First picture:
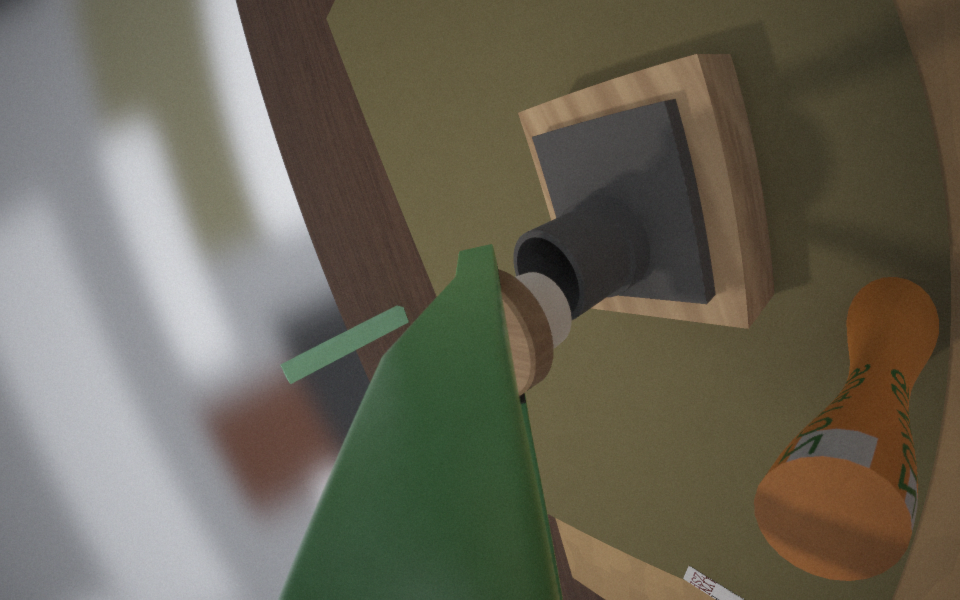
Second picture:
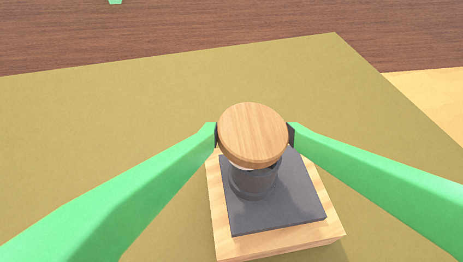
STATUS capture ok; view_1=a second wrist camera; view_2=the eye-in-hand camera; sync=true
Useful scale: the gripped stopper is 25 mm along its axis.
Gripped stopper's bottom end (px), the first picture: (540, 309)
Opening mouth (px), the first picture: (546, 277)
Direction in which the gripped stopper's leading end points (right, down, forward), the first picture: [0.75, -0.34, 0.56]
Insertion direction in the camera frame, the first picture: [0.78, -0.41, 0.46]
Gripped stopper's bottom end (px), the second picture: (245, 151)
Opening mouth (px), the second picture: (256, 154)
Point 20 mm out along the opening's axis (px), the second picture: (260, 135)
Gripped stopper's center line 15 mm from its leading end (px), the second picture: (250, 138)
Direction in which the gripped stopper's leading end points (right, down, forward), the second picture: [-0.12, 0.55, 0.82]
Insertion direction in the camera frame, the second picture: [-0.02, 0.62, 0.79]
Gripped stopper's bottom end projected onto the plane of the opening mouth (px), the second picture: (244, 157)
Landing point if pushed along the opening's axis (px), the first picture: (555, 300)

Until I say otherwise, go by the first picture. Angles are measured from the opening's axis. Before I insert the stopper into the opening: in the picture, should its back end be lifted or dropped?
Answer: Dropped

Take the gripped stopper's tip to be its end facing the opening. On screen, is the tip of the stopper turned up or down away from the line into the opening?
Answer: down

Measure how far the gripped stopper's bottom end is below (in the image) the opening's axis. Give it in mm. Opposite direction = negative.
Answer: 7.8

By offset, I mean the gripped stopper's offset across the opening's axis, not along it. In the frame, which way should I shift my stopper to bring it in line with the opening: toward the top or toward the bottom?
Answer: top

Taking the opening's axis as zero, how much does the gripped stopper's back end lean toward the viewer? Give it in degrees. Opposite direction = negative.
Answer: 7
